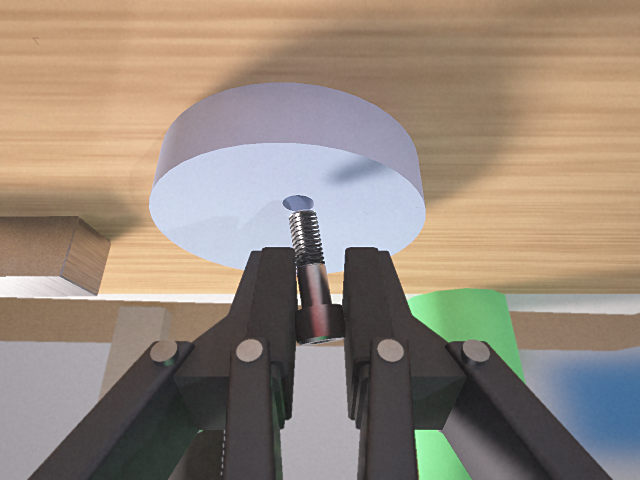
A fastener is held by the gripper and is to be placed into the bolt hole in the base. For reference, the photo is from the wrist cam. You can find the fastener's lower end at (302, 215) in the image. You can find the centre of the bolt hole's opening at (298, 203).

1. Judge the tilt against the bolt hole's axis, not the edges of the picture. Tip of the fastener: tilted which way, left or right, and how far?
9.3° to the left
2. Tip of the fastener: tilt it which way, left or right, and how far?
9.3° to the right
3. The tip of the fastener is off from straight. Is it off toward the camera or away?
toward
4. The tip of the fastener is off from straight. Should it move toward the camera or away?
away
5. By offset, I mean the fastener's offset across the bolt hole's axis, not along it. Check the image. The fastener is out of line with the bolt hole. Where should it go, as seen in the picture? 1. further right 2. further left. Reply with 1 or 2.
2
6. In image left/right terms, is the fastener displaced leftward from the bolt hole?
No
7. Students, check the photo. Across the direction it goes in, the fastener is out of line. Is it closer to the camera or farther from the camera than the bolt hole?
Closer
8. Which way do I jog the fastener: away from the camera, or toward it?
away
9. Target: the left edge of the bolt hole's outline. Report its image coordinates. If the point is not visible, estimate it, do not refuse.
(282, 203)
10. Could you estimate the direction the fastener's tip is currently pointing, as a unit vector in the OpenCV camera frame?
[-0.16, -0.93, 0.33]
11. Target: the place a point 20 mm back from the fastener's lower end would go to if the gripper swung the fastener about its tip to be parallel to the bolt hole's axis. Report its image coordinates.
(301, 285)
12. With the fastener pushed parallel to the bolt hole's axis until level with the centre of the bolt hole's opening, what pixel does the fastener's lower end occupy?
(303, 191)
